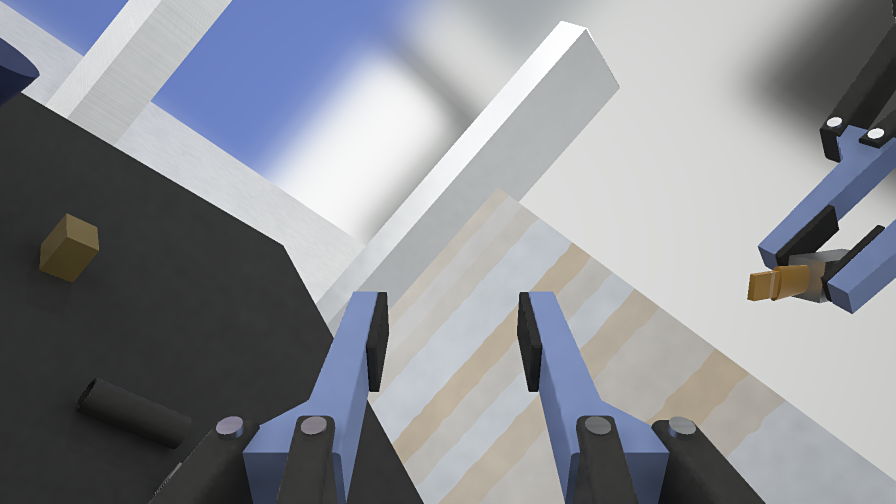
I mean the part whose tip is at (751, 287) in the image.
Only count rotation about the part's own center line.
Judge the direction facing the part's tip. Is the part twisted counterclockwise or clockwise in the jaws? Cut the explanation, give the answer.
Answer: Counterclockwise

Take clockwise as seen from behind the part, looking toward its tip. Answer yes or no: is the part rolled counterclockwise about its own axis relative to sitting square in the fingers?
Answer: No

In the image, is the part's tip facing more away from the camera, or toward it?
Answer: Toward

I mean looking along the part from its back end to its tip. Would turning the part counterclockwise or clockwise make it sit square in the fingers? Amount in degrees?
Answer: Counterclockwise, 17 degrees

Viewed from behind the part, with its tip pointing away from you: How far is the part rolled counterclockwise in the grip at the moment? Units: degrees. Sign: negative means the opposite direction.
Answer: -17
